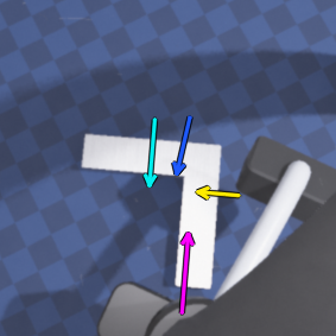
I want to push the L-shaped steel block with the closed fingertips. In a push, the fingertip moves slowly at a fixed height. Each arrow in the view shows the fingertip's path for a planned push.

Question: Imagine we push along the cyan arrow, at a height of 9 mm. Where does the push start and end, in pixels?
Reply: From [154, 119] to [149, 185]

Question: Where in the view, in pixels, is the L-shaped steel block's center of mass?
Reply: [171, 190]

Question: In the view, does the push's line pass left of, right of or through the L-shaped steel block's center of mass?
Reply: Left of it

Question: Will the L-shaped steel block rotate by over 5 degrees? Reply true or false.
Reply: true
